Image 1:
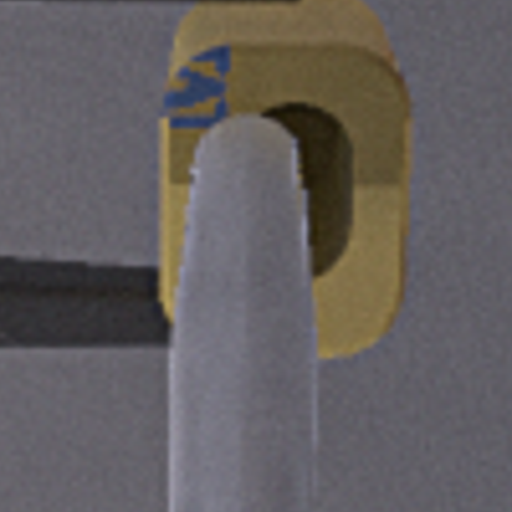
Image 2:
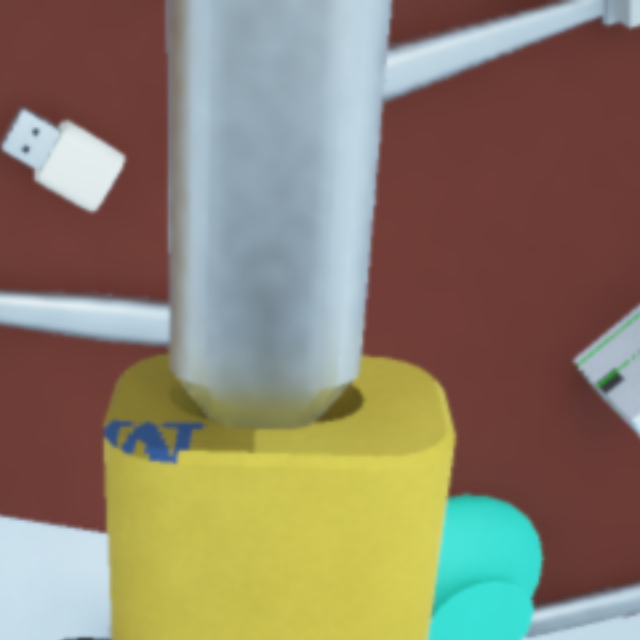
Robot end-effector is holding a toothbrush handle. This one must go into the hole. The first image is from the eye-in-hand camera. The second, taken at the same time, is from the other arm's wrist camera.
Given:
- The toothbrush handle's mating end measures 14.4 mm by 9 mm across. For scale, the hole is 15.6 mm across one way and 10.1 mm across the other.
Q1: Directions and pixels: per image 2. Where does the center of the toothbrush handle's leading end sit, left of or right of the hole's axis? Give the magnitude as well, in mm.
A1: left, 0.3 mm

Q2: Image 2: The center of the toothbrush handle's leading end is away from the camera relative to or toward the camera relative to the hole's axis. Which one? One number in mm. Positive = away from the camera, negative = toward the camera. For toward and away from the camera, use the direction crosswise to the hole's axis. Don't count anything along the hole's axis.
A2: -4.0

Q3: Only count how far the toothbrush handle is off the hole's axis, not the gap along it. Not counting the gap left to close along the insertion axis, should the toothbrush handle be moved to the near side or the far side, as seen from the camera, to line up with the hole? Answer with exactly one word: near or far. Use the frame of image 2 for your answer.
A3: far
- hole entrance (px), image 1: (293, 193)
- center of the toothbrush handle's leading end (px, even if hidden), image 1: (246, 190)
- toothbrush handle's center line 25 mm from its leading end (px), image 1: (245, 260)
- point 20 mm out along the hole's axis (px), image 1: (298, 248)
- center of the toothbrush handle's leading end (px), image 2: (262, 414)
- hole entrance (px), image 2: (266, 396)
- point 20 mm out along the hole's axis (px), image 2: (277, 132)
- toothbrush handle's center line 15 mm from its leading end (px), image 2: (269, 217)
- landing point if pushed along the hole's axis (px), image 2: (262, 416)
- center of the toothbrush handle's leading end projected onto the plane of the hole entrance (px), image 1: (246, 190)
